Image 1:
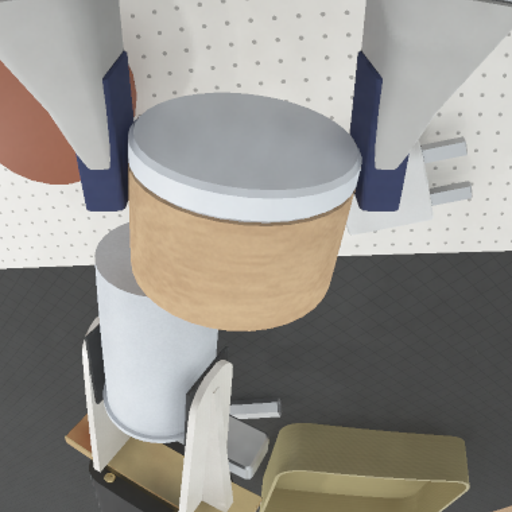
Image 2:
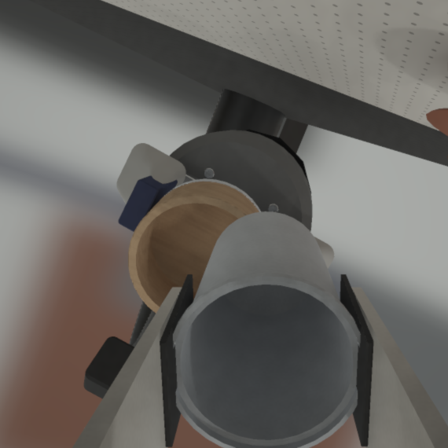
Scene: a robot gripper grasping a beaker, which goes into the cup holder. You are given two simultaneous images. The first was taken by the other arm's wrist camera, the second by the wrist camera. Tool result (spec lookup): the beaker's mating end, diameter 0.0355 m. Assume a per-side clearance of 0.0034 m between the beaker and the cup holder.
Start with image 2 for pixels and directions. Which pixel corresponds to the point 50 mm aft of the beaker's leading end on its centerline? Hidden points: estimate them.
(266, 338)

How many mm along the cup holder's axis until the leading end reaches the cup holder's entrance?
11.2 mm

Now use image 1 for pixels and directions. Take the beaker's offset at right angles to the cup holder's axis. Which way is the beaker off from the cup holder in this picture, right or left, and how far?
Left, 18.5 mm

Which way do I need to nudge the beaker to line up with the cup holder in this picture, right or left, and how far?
Right, 18.5 mm

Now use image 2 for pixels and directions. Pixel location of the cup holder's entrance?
(197, 263)

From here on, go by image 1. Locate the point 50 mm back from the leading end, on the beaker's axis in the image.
(159, 371)

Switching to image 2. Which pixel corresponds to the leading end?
(266, 265)

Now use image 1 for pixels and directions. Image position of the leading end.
(159, 253)

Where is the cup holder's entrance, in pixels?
(231, 259)

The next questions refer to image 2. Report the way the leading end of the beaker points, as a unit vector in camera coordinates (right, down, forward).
[-0.01, -0.25, 0.97]

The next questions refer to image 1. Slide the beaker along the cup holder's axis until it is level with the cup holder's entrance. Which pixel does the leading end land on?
(159, 219)

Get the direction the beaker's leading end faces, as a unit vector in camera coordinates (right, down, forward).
[0.11, -0.77, -0.63]

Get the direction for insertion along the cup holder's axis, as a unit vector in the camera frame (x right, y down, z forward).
[0.10, -0.77, -0.63]

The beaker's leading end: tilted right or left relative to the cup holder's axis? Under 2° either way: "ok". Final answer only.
ok

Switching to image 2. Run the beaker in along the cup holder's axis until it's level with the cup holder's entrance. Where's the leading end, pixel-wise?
(266, 254)

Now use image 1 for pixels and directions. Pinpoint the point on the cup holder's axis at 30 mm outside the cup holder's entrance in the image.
(222, 343)

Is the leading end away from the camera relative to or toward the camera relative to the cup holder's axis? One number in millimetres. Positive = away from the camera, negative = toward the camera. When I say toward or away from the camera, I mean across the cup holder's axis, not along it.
+14.7

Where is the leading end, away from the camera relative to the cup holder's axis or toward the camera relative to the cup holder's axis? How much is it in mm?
Away, 14.7 mm

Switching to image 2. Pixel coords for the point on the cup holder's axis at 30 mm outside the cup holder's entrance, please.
(184, 297)

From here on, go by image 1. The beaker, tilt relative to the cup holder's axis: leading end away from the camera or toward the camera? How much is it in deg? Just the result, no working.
Away, 1°
